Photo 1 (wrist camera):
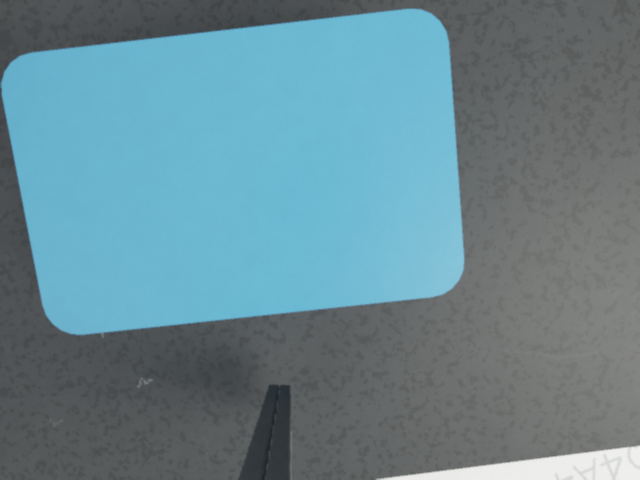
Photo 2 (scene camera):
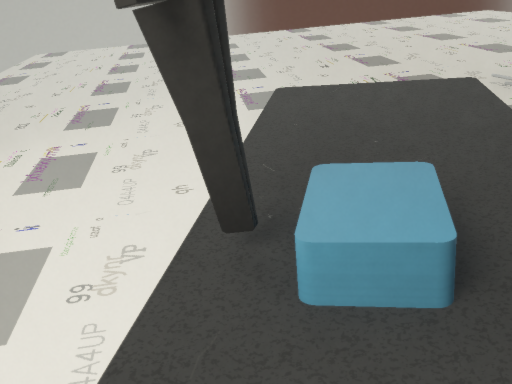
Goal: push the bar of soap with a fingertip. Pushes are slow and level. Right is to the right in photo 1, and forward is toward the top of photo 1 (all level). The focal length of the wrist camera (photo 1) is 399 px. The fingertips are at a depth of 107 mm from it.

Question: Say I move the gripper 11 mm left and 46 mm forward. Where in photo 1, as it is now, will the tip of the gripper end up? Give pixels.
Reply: [234, 234]

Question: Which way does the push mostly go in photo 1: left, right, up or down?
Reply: up

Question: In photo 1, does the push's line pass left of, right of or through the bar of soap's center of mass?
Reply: Left of it

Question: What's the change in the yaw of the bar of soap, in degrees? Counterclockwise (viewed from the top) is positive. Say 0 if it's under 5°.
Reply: -11

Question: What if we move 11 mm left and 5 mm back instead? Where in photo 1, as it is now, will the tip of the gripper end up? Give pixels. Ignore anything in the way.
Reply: [239, 426]

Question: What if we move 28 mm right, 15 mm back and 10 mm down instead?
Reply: [380, 436]
